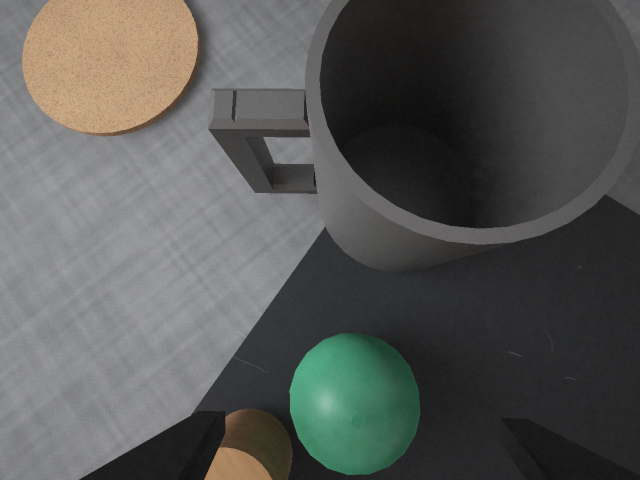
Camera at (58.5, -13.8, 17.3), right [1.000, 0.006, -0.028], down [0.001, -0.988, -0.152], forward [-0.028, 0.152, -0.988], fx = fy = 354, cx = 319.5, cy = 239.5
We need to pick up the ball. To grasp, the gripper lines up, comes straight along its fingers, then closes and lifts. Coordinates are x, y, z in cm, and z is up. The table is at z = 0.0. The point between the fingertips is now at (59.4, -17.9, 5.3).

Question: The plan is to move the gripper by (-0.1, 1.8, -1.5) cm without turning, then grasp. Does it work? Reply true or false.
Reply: false

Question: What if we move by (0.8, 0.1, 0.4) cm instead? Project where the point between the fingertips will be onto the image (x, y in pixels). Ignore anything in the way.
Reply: (388, 425)
